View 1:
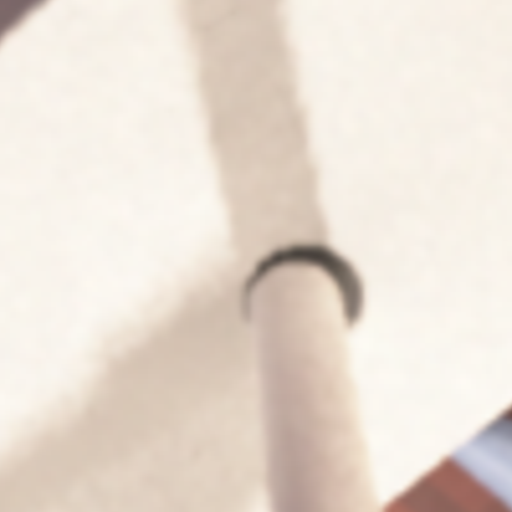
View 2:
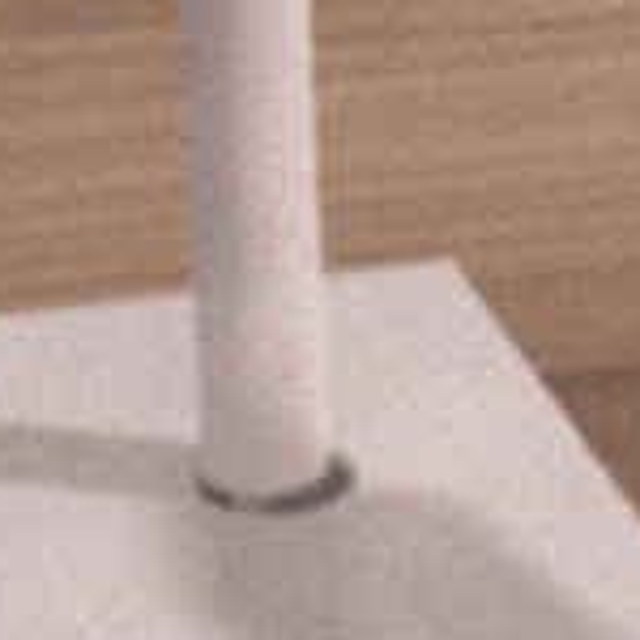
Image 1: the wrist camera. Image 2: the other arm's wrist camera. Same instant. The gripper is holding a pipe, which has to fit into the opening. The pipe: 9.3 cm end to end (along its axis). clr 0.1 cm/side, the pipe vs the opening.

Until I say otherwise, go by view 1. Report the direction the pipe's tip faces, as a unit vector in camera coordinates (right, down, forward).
[-0.01, -0.56, 0.83]
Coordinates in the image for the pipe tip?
[294, 305]
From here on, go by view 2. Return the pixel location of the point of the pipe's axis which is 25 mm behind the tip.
[246, 69]
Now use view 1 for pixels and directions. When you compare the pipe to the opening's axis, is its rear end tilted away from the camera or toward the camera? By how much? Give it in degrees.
Away, 0.1°
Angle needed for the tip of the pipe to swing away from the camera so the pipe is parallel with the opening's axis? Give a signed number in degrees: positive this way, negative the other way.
0.1
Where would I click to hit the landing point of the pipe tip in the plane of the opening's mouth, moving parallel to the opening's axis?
[293, 300]
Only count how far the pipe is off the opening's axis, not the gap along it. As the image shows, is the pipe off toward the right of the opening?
No
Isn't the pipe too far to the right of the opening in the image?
No
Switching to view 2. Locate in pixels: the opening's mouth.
[273, 475]
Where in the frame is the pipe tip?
[264, 465]
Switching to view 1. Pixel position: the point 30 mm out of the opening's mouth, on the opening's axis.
[334, 491]
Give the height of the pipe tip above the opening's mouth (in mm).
1 mm
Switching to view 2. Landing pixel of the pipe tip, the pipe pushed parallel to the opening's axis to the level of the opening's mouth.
[264, 481]
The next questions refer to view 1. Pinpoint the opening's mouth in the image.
[304, 300]
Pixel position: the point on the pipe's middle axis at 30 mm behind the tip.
[322, 499]
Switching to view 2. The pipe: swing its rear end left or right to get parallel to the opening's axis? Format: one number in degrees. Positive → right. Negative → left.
-0.1
